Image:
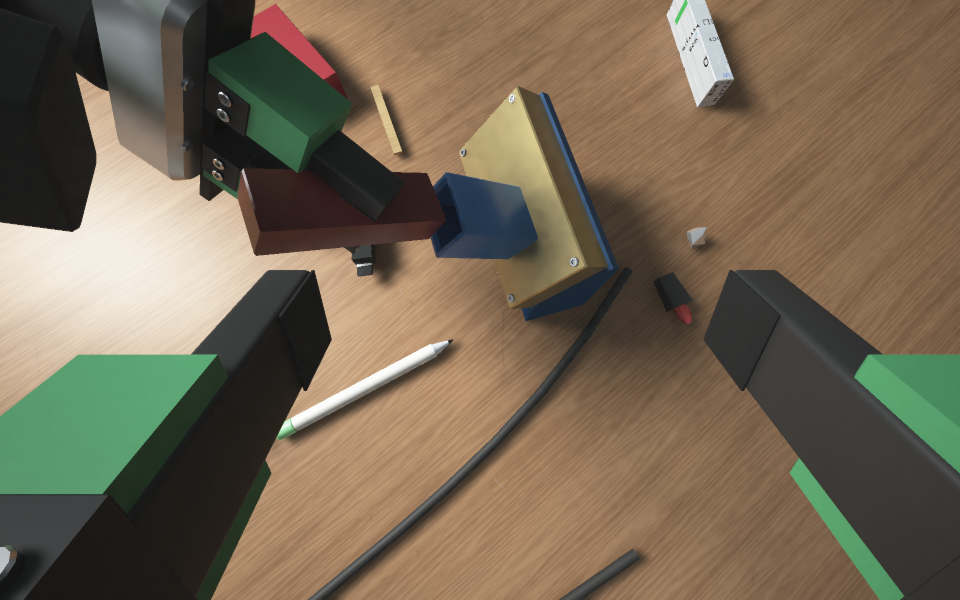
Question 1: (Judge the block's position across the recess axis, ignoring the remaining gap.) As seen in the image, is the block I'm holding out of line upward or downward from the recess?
upward
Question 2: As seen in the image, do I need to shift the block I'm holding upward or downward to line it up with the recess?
downward
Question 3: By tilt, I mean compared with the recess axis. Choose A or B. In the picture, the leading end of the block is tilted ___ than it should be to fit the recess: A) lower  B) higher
B
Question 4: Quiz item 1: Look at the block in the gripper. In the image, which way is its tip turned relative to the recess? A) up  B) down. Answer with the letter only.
A
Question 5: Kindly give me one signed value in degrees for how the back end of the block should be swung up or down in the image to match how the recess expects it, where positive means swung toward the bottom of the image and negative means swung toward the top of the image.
-7°
